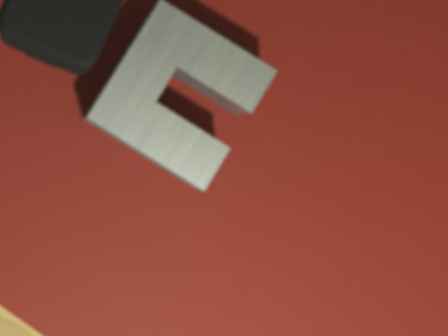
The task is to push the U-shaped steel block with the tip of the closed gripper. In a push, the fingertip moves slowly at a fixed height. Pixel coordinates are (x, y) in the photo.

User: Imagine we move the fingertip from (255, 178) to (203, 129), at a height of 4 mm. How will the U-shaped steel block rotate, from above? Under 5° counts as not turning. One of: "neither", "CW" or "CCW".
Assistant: neither
